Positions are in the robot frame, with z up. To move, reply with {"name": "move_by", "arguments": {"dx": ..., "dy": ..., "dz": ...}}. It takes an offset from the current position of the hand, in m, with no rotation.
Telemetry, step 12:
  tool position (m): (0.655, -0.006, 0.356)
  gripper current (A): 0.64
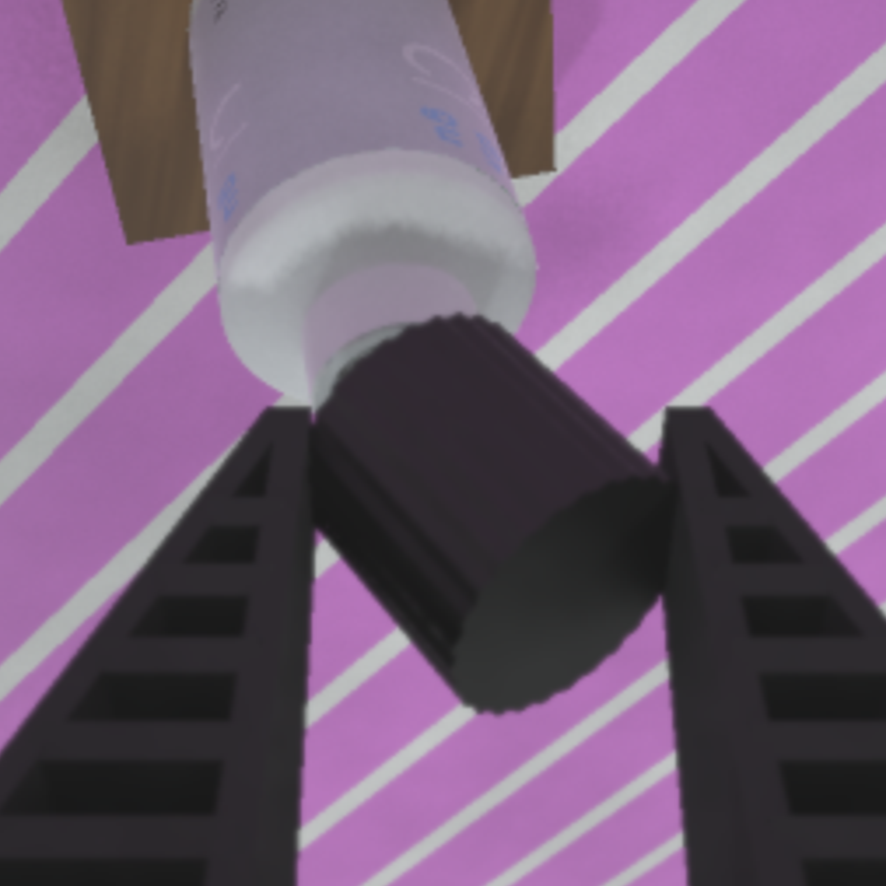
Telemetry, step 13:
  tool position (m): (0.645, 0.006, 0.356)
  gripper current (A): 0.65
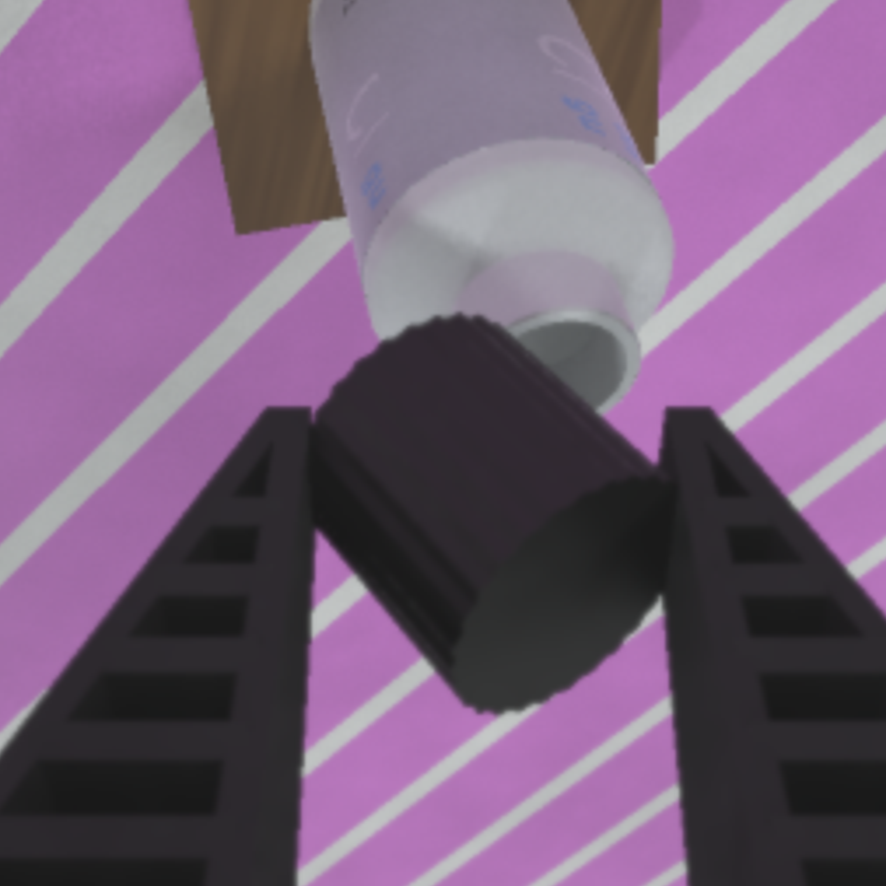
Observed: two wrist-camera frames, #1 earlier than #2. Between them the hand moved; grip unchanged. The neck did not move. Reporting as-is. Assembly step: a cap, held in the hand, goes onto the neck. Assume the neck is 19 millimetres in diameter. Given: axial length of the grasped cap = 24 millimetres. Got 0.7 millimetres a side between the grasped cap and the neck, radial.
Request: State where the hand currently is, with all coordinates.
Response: (0.645, 0.006, 0.356)
